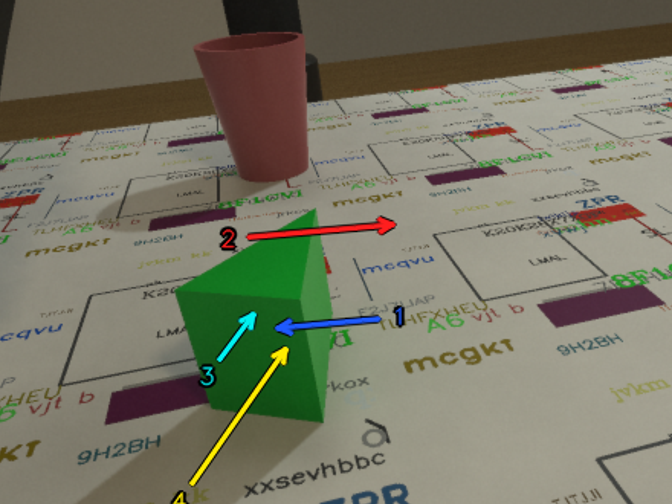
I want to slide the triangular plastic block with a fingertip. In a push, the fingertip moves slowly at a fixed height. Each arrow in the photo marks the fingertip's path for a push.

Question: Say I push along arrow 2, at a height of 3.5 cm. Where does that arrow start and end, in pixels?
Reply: From (249, 237) to (392, 224)

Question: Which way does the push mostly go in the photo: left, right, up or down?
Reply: right

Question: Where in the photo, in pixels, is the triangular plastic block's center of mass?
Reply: (280, 321)

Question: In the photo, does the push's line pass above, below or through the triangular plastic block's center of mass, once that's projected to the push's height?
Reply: Above it

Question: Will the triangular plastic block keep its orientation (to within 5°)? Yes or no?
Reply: No
